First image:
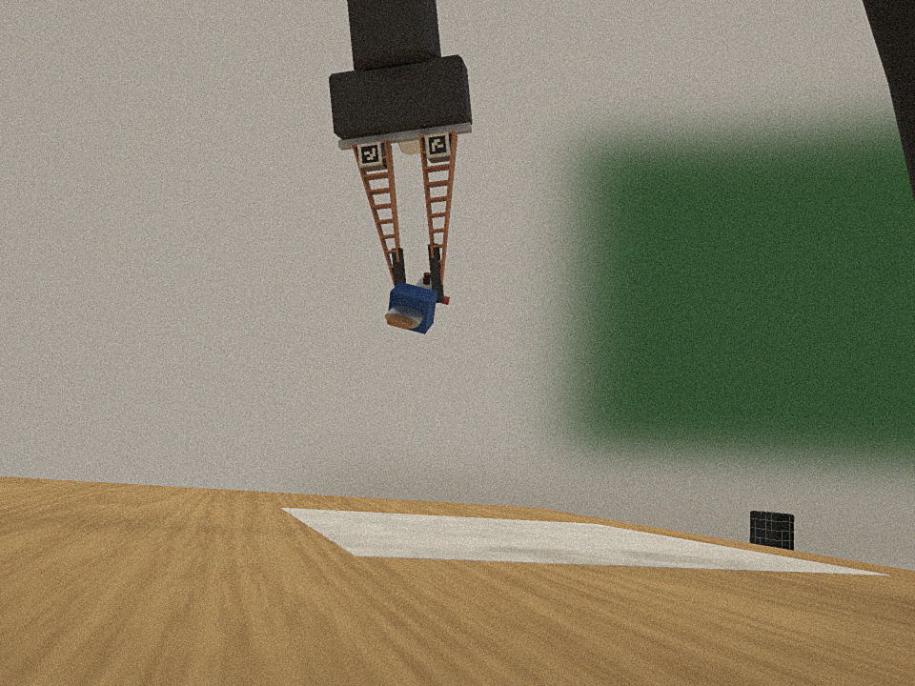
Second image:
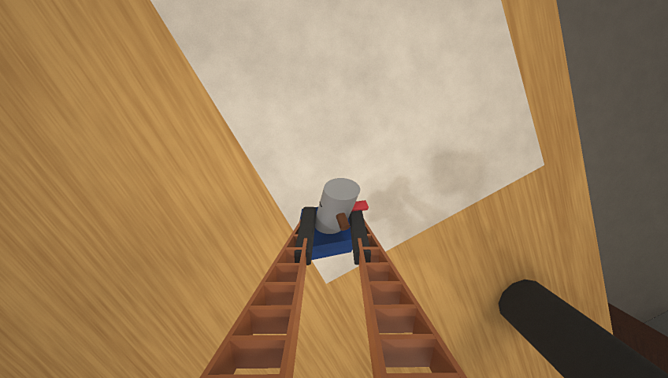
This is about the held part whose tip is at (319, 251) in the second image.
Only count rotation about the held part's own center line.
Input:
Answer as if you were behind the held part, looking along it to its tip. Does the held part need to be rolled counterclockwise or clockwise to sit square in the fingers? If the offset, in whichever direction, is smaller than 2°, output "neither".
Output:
clockwise
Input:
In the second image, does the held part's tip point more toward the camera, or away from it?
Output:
away
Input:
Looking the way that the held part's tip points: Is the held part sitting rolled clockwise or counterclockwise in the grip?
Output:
counterclockwise
